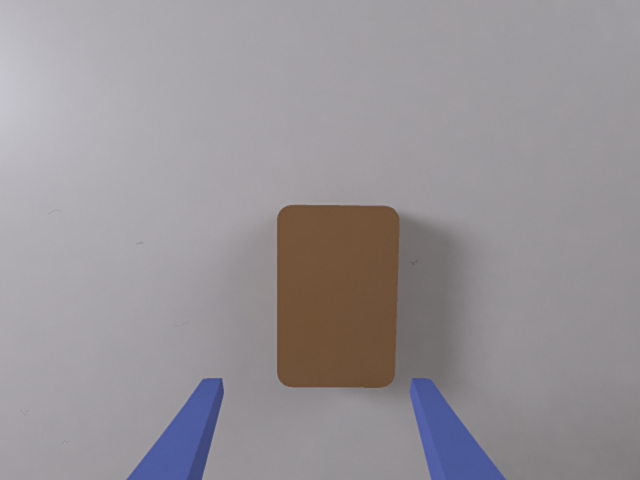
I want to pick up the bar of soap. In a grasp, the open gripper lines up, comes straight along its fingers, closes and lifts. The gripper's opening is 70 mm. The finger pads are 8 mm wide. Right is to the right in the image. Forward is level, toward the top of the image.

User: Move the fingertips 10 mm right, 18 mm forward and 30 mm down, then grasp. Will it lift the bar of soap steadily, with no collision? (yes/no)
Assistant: no

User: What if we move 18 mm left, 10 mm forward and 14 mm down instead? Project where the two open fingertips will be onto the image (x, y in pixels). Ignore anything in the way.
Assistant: (186, 343) and (358, 344)

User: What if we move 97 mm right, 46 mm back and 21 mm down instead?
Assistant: (457, 460) and (614, 460)

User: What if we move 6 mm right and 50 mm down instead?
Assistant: (259, 336) and (396, 336)
